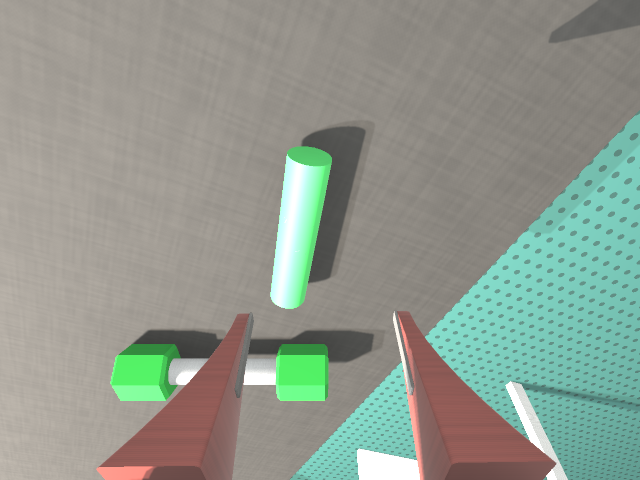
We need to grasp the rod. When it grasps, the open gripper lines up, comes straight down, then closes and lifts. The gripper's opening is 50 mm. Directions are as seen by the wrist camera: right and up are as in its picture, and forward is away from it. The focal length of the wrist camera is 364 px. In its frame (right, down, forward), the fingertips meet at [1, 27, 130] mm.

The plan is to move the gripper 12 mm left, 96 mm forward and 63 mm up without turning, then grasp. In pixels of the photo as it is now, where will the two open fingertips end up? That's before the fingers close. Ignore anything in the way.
[262, 182] and [343, 180]

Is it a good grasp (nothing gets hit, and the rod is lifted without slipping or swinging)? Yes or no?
No

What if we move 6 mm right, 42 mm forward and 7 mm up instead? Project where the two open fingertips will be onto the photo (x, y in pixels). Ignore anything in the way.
[282, 283] and [388, 281]

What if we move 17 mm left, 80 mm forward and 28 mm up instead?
[249, 238] and [336, 236]

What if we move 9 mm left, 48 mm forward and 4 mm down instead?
[252, 303] and [354, 302]
